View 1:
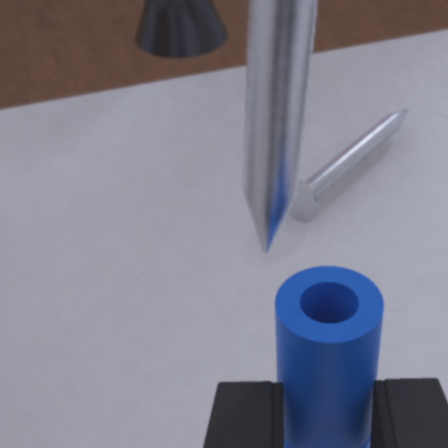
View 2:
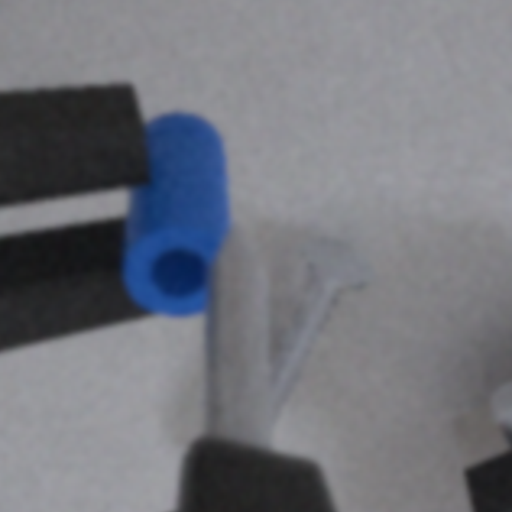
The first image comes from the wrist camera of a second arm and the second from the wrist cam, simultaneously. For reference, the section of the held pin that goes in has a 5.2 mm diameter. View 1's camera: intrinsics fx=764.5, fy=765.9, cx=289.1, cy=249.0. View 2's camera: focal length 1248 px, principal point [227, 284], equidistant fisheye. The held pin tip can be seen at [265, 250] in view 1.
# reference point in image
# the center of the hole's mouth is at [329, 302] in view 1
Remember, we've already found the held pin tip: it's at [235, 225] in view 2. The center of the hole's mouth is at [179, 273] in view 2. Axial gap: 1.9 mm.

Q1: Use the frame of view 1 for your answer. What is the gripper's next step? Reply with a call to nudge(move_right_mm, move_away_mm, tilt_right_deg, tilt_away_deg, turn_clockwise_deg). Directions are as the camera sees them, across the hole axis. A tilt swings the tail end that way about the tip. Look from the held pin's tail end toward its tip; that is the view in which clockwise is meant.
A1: nudge(6.2, -5.4, -5, 2, 0)
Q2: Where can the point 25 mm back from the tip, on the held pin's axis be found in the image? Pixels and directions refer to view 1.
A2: [282, 12]
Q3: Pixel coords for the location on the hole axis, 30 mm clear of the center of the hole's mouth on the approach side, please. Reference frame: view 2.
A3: [183, 501]
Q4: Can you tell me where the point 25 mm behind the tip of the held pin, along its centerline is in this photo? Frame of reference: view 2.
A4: [237, 429]
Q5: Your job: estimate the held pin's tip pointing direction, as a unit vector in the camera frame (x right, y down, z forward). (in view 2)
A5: [0.00, -0.64, 0.77]
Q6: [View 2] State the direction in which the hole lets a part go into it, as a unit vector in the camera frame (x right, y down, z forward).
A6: [-0.04, -0.58, 0.82]
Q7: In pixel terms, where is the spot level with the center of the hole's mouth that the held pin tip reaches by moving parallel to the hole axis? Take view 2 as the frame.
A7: [234, 214]
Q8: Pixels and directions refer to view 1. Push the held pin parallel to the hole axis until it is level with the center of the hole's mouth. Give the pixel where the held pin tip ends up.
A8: [266, 264]
